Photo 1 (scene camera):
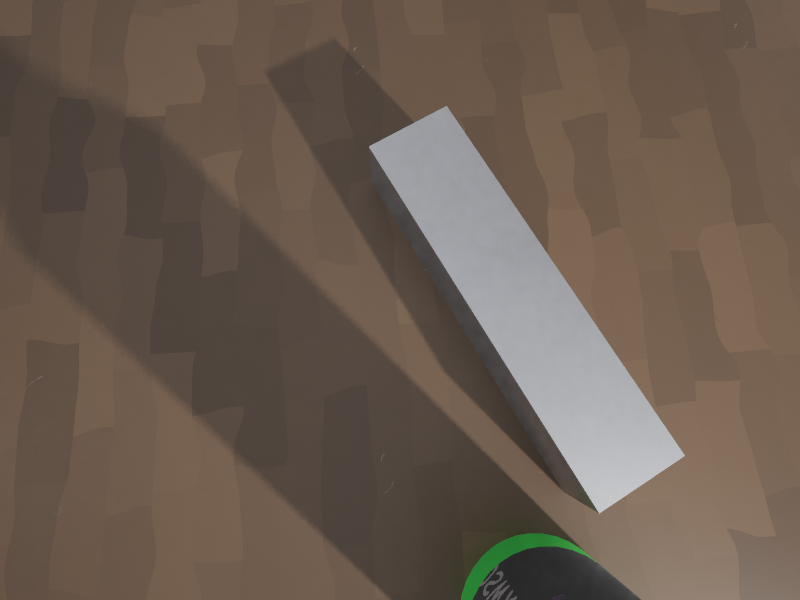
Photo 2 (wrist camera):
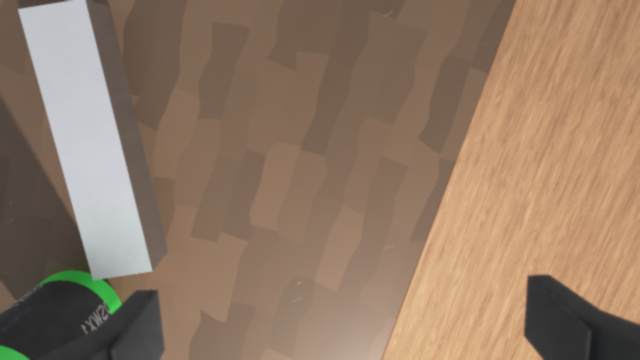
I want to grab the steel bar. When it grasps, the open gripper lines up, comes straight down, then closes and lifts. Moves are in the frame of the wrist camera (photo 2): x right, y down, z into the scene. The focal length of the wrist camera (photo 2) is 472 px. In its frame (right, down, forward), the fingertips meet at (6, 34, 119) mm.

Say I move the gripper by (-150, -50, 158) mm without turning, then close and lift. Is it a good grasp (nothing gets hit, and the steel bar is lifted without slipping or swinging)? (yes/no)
yes

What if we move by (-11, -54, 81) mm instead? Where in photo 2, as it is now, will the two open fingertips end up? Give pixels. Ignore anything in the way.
(200, 135) and (417, 127)

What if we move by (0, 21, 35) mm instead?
(197, 353) and (479, 342)
